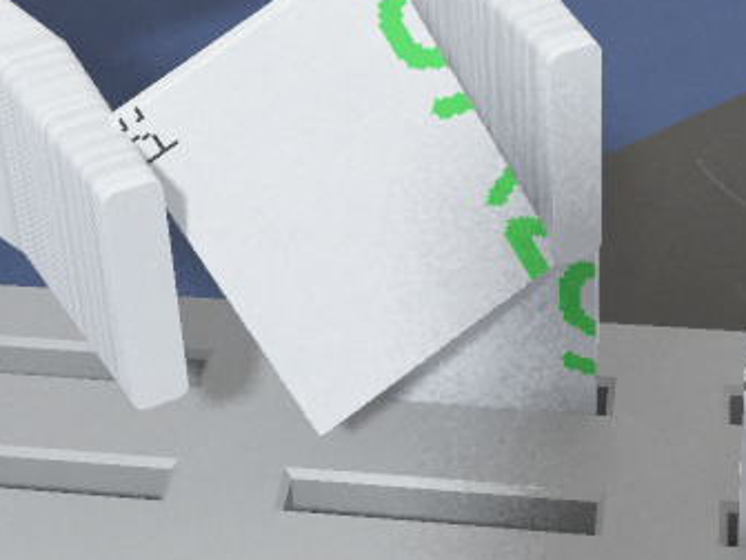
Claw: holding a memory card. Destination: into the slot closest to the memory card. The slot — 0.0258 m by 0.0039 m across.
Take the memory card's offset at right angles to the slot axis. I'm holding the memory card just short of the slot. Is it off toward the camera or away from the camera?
It's off away from the camera.
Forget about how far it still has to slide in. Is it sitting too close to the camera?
No
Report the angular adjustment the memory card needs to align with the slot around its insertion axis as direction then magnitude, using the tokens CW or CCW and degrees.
CW 34
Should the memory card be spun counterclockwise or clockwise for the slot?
Clockwise
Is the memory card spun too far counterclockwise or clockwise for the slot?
Counterclockwise
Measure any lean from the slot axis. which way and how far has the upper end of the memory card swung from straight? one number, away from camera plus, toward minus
+5°
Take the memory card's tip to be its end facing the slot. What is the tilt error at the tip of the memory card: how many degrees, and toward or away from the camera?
5° toward the camera
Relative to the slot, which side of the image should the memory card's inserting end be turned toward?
Left
